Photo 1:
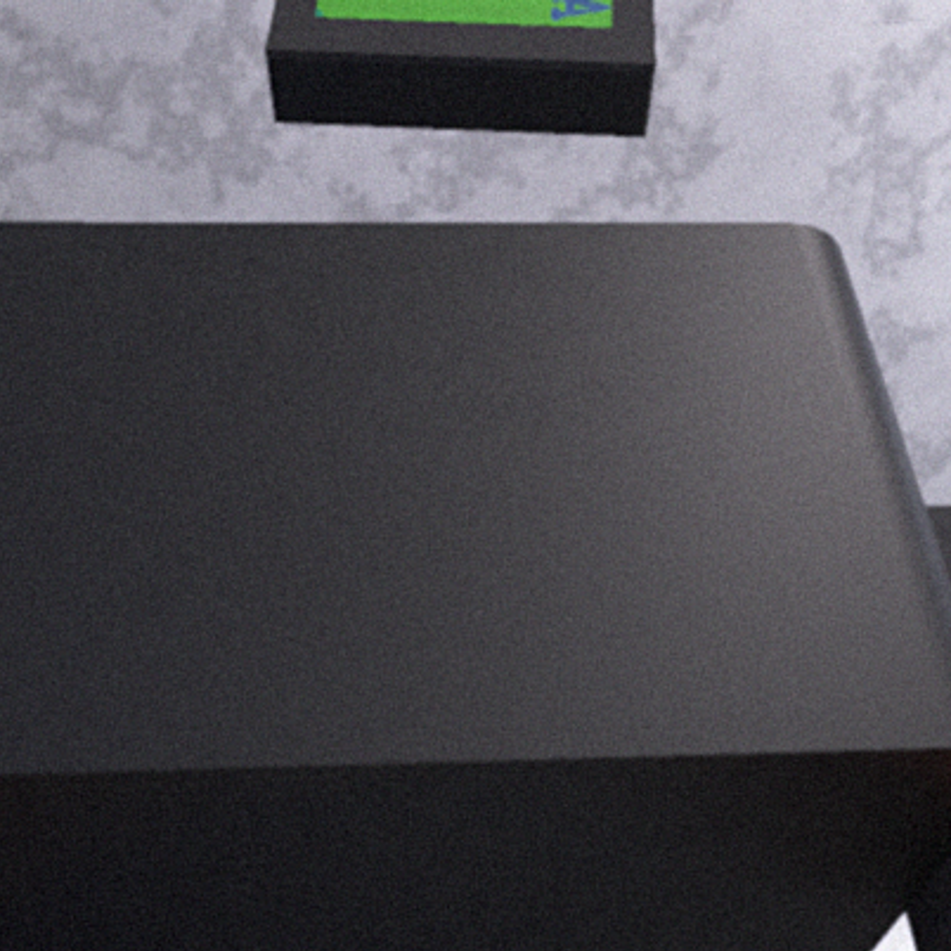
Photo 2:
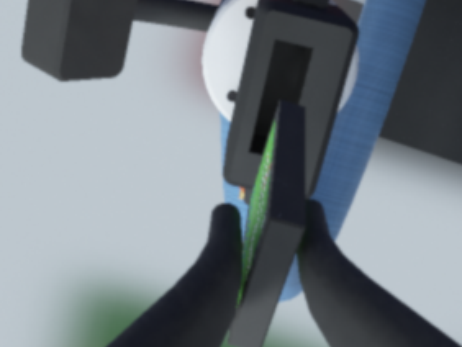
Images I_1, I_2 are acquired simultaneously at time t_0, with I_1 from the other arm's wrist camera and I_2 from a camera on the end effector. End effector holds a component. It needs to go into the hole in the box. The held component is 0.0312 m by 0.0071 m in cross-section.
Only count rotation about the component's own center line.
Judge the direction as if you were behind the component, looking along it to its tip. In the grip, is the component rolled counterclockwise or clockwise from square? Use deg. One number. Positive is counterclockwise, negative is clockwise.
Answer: -18
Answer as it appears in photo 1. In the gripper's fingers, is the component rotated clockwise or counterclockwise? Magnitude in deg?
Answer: 18° counterclockwise
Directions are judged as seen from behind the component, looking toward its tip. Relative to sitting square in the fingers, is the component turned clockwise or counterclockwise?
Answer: Clockwise
